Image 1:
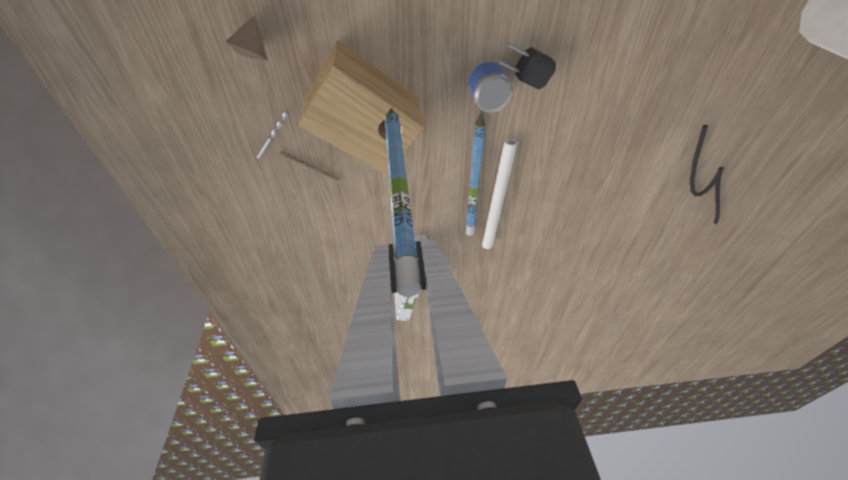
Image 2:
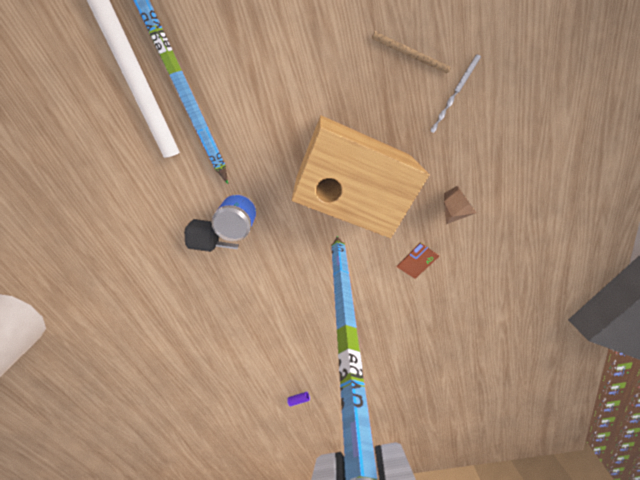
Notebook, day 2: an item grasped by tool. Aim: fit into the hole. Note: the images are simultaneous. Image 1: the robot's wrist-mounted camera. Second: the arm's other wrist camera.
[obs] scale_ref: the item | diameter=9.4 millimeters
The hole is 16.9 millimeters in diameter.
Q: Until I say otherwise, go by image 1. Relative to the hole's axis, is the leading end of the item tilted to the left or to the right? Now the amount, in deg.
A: 0 degrees
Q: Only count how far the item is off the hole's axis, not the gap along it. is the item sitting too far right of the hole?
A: yes
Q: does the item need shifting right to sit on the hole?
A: no
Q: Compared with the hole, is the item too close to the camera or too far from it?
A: Too close
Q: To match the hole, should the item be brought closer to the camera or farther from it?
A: Farther
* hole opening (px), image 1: (389, 130)
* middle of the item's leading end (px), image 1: (391, 108)
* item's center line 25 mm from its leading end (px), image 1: (392, 127)
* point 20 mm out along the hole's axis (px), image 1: (391, 144)
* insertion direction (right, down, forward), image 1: [-0.11, -0.71, 0.70]
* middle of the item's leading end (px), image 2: (337, 236)
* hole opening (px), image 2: (328, 190)
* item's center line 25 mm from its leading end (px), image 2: (339, 258)
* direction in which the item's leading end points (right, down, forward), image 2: [0.00, -0.49, 0.87]
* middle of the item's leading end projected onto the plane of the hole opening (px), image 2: (336, 224)
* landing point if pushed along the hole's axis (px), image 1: (389, 96)
